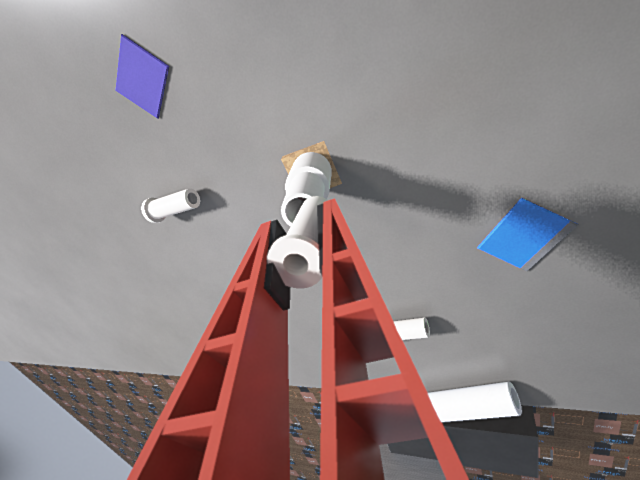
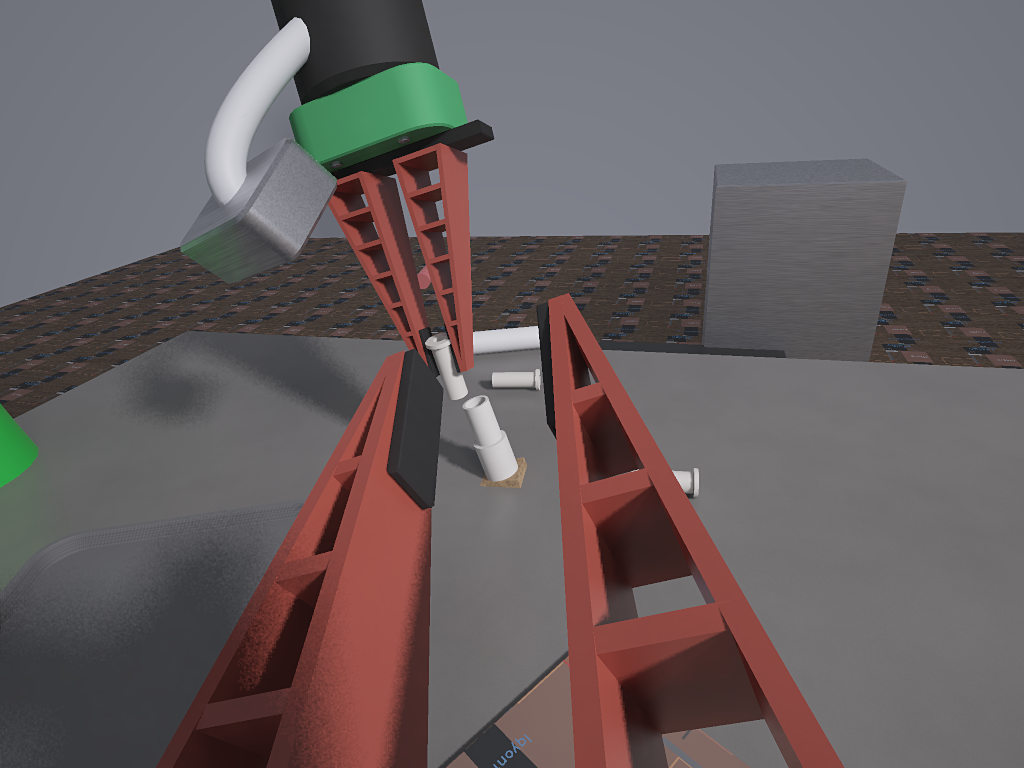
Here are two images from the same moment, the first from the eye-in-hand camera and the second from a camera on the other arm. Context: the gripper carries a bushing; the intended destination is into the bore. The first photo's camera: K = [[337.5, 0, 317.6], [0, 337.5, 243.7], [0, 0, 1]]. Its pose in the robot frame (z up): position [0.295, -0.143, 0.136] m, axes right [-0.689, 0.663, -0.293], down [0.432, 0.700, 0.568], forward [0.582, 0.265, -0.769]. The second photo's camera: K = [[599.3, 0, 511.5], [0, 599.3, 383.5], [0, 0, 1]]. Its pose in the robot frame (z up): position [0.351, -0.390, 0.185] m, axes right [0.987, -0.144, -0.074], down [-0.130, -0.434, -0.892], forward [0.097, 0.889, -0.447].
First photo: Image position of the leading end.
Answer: (317, 211)
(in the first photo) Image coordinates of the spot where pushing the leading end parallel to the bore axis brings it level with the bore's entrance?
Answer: (319, 203)
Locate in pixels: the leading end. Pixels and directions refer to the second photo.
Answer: (457, 394)
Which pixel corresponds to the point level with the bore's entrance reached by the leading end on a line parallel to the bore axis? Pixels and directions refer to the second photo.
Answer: (462, 405)
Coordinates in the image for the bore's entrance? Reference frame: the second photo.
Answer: (475, 402)
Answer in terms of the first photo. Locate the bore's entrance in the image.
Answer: (300, 212)
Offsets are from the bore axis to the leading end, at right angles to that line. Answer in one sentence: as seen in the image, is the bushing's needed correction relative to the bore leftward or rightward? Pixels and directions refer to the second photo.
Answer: Its needed correction is rightward.
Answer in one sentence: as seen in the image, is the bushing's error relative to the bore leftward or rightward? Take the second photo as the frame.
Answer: Its error is leftward.
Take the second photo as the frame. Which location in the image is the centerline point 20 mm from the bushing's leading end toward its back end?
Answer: (446, 359)
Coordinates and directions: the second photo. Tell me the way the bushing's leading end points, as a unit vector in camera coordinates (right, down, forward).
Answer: [0.24, 0.86, 0.45]
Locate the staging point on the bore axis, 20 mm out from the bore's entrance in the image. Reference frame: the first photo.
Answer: (292, 241)
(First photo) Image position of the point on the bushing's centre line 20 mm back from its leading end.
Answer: (305, 242)
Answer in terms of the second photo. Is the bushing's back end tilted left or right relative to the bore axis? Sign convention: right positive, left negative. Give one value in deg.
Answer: 3
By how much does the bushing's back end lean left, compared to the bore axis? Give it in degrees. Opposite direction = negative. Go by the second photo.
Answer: -3
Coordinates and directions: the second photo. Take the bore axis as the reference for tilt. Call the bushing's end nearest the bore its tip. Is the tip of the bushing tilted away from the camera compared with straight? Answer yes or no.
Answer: yes
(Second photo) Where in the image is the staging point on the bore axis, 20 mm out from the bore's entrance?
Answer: (461, 367)
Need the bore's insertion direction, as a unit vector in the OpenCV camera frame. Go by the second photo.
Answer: [0.31, 0.87, 0.39]
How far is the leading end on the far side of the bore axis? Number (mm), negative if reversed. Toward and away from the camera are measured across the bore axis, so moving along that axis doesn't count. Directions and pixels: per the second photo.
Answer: 2
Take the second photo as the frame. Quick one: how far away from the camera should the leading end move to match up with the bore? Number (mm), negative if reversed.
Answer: -2
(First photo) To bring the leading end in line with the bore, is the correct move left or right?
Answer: Left
